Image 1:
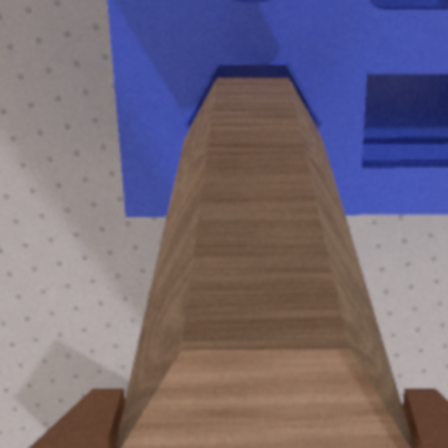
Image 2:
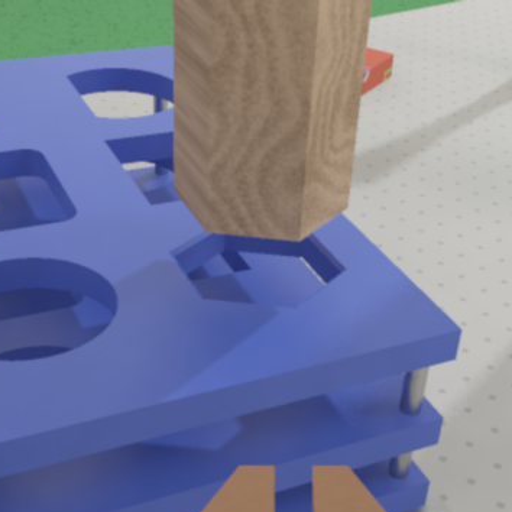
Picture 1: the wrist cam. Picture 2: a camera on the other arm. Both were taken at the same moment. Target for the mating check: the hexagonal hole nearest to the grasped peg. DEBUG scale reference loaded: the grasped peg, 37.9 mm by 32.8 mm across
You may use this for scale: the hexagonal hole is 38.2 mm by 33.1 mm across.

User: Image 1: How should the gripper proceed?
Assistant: It's lined up and straight, so guide it straight in.
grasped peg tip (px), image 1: (253, 138)
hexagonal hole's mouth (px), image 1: (252, 123)
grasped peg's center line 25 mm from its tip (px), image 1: (254, 167)
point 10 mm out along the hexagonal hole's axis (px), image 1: (253, 132)
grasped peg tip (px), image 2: (260, 199)
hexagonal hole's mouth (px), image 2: (257, 260)
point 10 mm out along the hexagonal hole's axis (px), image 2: (259, 221)
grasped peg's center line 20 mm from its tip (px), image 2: (265, 111)
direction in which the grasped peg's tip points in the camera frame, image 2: [-0.07, 0.80, 0.59]
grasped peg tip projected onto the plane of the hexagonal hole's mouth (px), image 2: (257, 260)
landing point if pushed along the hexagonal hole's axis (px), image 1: (252, 123)
